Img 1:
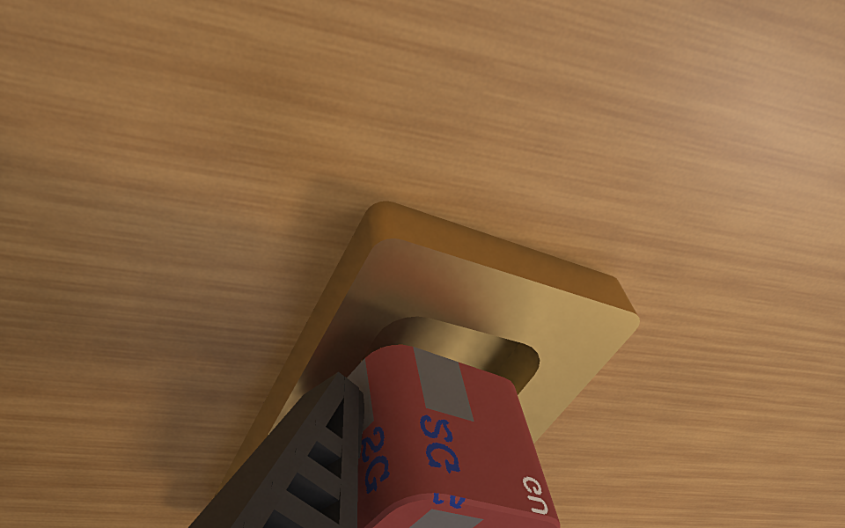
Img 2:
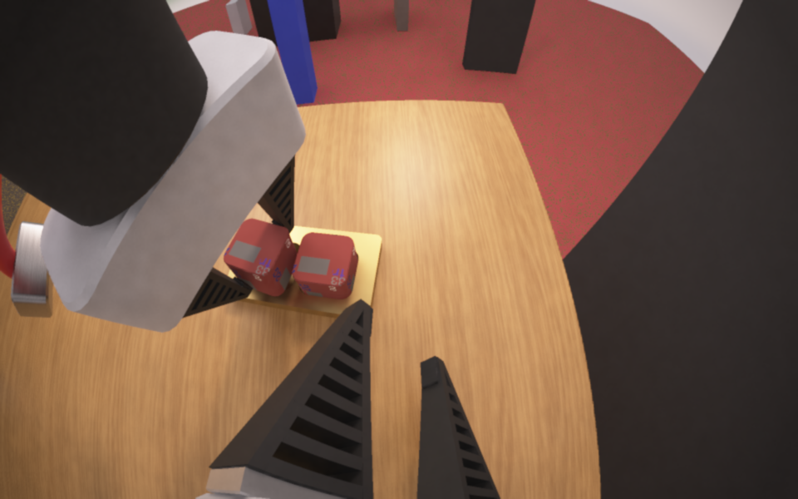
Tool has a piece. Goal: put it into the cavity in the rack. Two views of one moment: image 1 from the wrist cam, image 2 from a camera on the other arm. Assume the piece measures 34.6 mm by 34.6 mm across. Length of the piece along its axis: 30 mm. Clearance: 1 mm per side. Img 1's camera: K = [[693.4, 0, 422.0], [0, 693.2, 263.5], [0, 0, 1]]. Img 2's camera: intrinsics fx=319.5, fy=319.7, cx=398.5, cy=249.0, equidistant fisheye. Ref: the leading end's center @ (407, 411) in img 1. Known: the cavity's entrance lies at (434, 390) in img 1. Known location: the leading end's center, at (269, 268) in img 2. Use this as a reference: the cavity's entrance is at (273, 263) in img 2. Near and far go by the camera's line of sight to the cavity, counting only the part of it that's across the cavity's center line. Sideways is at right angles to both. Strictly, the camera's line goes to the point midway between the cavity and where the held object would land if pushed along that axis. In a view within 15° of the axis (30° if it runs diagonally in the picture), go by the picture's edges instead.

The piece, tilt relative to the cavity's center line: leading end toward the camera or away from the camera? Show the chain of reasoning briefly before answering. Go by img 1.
Leading end at (407, 411)
20 mm back along its center line: (425, 505)
If it were straight, that would be at (422, 501)
The difference has a component of 3.9 px away from the camera
At about 3.07 px/mm, that's 3.9 / 3.07 = 1.3 mm
Its back end leans asin(1.3 / 20) = 4° that way, so its leading end points toward the camera
Answer: toward
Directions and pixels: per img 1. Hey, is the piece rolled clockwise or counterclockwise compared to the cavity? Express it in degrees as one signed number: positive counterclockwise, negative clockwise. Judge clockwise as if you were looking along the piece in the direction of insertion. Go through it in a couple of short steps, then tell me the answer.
Across its leading end, its midline runs from (335, 391) to (471, 429)
Matched to the cavity, that would run from (329, 399) to (478, 423)
So it's rolled about 8° clockwise
Answer: -8
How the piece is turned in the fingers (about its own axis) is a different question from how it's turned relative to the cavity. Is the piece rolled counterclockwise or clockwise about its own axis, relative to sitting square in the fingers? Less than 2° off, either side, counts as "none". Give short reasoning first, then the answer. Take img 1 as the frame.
Across its leading end, its midline runs from (335, 391) to (471, 429)
Square in the fingers, that would run from (349, 379) to (457, 440)
So it's rolled about 15° counterclockwise
Answer: counterclockwise
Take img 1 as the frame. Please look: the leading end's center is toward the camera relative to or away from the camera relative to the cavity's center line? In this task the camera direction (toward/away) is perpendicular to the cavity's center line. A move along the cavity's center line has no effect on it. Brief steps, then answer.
Img 1: leading end at (407, 411), cavity at (434, 390)
Img 2: leading end at (269, 268), cavity at (273, 263)
Let g be the gap along the axis, d the offset away from img 1's camera, and s the offset to the right in img 1
s ≈ -6.1 mm
In img 1 it looks 2.9 mm out along the axis: 0.77 g + 0.63 d + 0.02 s = 2.9
In img 2 it looks -4.4 mm across the axis (right is positive): 0.96 d + 0.27 s = -4.4
Solving: g = 6.3 mm, d = -2.9 mm
Answer: toward
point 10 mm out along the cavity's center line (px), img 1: (442, 429)
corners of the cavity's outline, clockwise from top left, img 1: (393, 308), (553, 351), (467, 456), (318, 428)
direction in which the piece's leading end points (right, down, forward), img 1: [-0.17, -0.67, 0.72]
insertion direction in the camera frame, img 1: [-0.15, -0.63, 0.76]
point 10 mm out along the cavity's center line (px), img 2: (268, 257)
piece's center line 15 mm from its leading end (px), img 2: (262, 257)
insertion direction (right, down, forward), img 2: [-0.01, 0.48, 0.88]
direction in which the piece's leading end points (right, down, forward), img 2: [-0.06, 0.51, 0.86]
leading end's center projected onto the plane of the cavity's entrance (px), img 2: (272, 272)
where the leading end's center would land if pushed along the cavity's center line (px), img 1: (403, 387)
